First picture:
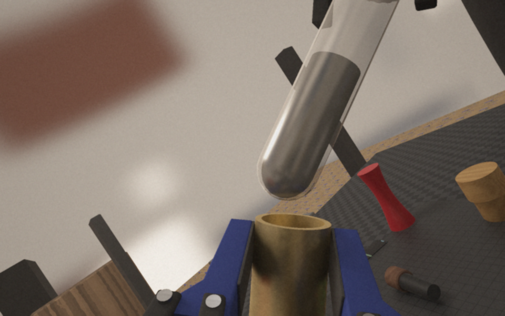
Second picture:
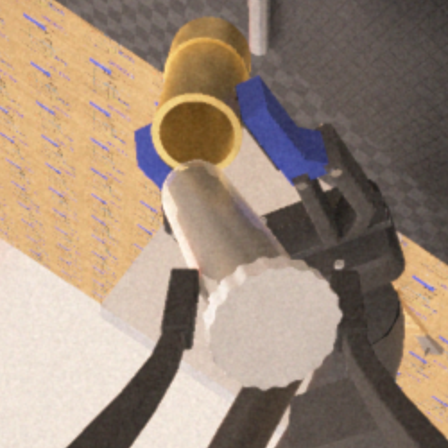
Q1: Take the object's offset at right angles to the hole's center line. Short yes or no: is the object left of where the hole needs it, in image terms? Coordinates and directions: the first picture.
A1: Yes

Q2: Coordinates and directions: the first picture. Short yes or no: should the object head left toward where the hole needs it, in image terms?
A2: No

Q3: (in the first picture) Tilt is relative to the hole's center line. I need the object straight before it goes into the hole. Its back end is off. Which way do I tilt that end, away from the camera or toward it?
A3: Toward the camera.

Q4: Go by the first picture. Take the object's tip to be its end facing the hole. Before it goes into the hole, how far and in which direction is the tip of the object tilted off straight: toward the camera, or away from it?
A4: 6° toward the camera

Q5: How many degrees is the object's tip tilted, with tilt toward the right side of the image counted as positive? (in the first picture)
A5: -21°

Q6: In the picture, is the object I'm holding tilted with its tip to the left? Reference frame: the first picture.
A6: Yes

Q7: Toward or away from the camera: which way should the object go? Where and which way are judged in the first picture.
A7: Away from the camera

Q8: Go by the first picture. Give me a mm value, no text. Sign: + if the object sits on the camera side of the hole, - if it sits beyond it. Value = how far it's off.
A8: 12
